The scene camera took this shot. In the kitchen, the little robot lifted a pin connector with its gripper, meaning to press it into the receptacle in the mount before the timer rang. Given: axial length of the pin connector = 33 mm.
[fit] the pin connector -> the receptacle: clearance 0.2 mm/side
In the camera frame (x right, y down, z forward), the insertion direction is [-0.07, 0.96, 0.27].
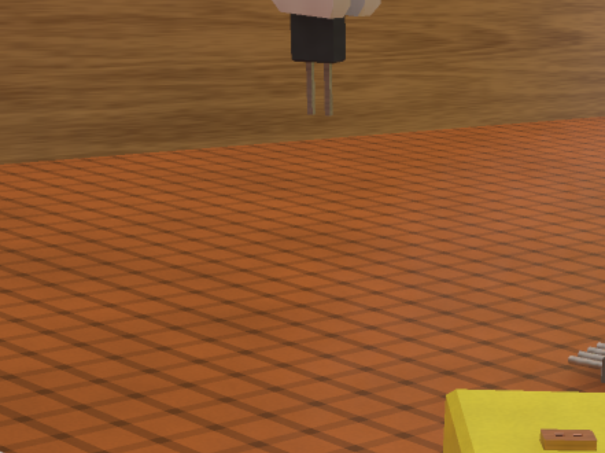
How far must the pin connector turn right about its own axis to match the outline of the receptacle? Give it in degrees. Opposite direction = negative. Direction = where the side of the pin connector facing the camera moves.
+27
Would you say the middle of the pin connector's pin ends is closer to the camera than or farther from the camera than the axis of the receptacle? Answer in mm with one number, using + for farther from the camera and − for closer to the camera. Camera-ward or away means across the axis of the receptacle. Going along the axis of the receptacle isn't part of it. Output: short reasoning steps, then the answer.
Lower end at [320, 114], receptacle at [568, 434]
Gap along the axis ≈ 41.5 mm
Pushed straight in, it lands at [310, 417]
Its miss has a component of 5.1 px farther from the camera
Scale that way ≈ 2.24 px/mm
Offset = 5.1 / 2.24 = 2.3 mm
Final answer: +2.3
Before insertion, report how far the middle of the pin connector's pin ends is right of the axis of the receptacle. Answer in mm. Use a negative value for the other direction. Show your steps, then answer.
Lower end at [320, 114], receptacle at [568, 434]
Gap along the axis ≈ 41.5 mm
Pushed straight in, it lands at [310, 417]
Its miss has a component of 258.4 px left
Scale that way ≈ 7.28 px/mm
Offset = 258.4 / 7.28 = 35.5 mm
Final answer: -35.5
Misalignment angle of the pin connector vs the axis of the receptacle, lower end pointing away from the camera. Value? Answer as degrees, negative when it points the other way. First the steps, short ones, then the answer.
If it were straight, the pin connector would be seen about 82° from end-on
It's seen about 82° from end-on
Its top leans 82 - 82 = 0°
Final answer: 0
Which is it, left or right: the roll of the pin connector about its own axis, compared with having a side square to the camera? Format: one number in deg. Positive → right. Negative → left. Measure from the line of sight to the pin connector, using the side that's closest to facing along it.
-27
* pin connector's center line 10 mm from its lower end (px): [318, 37]
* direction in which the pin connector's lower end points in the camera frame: [-0.02, 0.96, 0.27]
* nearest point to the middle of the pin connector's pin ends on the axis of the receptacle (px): [590, 134]
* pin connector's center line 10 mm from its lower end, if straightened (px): [322, 37]
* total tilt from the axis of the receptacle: 3°
